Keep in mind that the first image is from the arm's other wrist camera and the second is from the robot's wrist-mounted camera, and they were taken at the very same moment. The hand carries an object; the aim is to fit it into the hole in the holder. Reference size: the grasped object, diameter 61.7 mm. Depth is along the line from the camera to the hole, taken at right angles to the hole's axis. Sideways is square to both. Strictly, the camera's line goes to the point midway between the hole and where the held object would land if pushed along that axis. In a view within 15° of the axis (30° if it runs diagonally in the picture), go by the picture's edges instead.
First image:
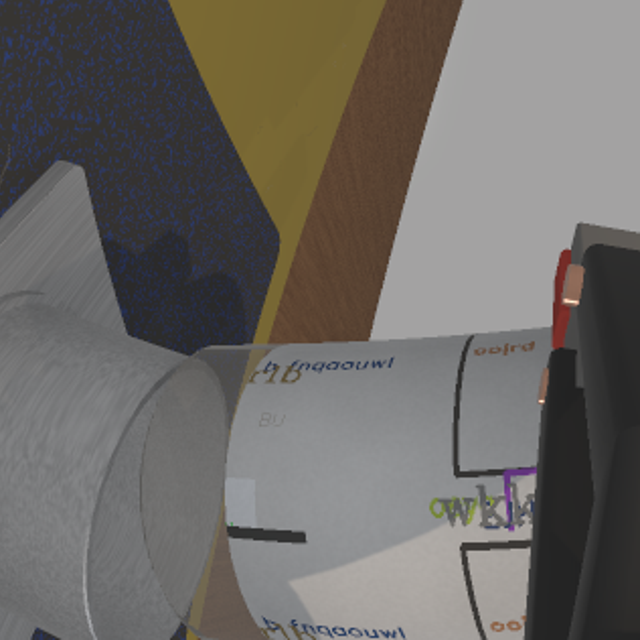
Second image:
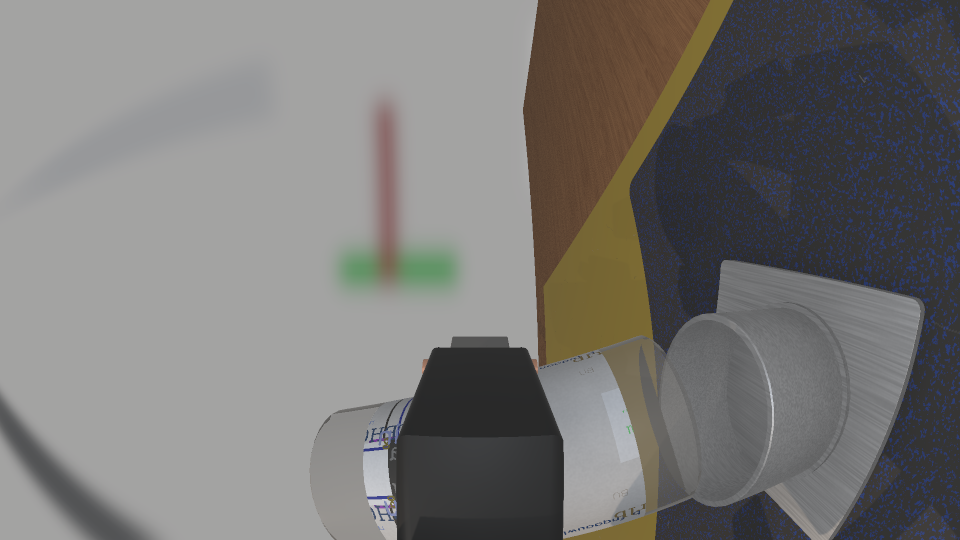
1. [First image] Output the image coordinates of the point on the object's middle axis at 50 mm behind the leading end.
(472, 501)
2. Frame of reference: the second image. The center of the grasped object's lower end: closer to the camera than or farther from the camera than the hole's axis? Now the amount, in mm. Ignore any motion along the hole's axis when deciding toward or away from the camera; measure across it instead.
farther, 7.9 mm
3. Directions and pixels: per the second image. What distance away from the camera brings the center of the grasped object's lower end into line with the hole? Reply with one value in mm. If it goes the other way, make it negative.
-7.9
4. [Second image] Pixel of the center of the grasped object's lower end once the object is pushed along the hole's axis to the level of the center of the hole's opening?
(691, 412)
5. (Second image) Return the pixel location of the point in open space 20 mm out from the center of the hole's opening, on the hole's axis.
(654, 421)
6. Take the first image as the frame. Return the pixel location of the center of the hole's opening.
(168, 516)
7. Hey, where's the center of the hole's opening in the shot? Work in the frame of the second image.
(703, 412)
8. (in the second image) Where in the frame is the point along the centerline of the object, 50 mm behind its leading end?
(529, 458)
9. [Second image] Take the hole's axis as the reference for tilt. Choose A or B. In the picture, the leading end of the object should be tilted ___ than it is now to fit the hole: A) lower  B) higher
A
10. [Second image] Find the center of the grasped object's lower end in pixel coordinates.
(666, 416)
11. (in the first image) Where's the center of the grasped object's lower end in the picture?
(225, 496)
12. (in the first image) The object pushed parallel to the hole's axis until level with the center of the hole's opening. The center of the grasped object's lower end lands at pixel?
(177, 480)
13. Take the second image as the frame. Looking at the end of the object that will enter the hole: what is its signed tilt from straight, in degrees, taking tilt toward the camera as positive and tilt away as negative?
14°
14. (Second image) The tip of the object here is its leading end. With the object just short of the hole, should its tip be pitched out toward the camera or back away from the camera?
Back away from the camera
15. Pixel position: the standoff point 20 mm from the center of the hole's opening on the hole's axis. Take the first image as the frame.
(261, 547)
